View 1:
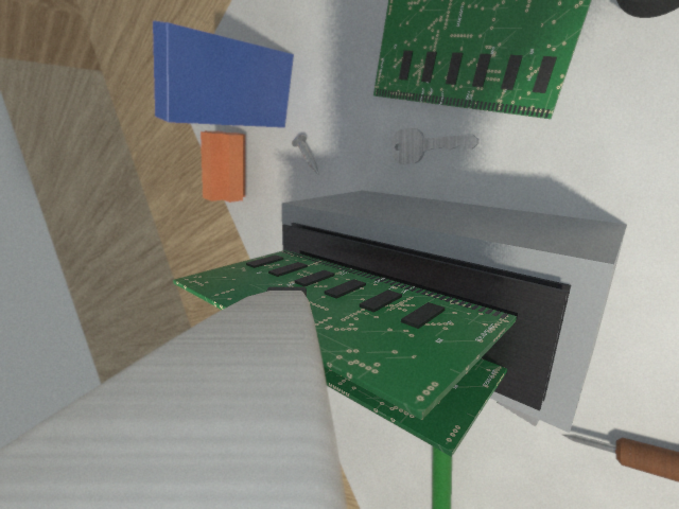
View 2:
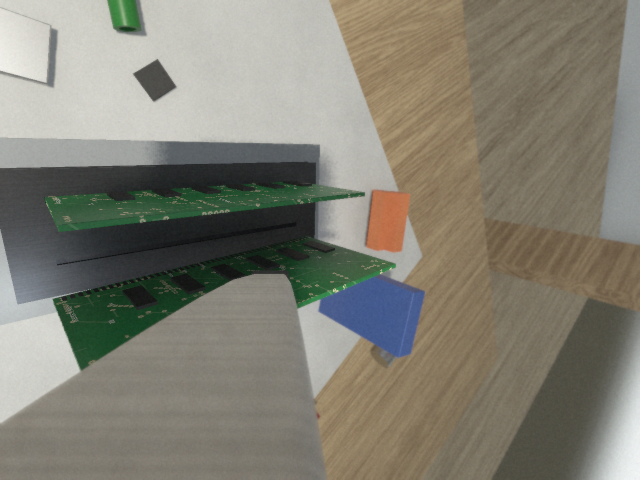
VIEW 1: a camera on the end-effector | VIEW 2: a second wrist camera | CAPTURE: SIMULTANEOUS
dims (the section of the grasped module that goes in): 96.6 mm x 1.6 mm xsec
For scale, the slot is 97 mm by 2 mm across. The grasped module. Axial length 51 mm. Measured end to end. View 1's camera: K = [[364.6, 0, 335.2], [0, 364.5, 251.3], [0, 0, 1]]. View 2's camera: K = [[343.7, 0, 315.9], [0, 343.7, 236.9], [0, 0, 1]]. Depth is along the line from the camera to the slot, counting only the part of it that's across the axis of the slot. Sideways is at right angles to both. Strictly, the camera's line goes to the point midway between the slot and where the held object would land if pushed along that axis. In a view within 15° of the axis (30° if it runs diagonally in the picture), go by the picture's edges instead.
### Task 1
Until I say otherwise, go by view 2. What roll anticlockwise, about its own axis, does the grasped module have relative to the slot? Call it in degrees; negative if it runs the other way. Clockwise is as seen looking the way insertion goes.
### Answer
+2
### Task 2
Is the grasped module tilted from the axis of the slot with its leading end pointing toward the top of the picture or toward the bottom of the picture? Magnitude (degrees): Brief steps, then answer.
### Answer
Leading end at (209, 261)
20 mm back along its center line: (236, 276)
If it were straight, that would be at (234, 277)
The difference has a component of 1.9 px toward the top of the picture
At about 3.03 px/mm, that's 1.9 / 3.03 = 0.6 mm
Its back end leans asin(0.6 / 20) = 2° that way, so its leading end points toward the bottom of the picture
Answer: down, 2°
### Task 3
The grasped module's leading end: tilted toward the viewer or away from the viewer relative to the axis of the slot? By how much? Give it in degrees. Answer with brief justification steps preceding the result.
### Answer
If it were straight, the grasped module would be seen about 29° from end-on
It's seen about 31° from end-on
Its back end leans 31 - 29 = 2° away from the viewer, so its leading end points toward the viewer
Answer: toward, 2°
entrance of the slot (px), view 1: (386, 277)
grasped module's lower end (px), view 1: (373, 277)
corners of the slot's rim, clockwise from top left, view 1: (302, 251), (510, 311), (509, 316), (302, 255)
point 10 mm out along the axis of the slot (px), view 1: (372, 284)
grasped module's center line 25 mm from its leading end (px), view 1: (324, 297)
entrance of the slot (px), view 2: (202, 239)
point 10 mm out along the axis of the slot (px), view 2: (212, 244)
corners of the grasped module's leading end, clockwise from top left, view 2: (62, 295), (301, 236), (301, 240), (63, 300)
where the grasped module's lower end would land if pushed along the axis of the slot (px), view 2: (195, 252)
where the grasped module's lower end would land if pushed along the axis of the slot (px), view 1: (394, 267)
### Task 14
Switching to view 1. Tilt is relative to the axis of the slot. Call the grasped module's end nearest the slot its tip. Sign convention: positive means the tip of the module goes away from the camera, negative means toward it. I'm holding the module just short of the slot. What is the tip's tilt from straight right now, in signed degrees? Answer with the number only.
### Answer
-2
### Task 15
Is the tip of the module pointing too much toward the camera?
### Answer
Yes
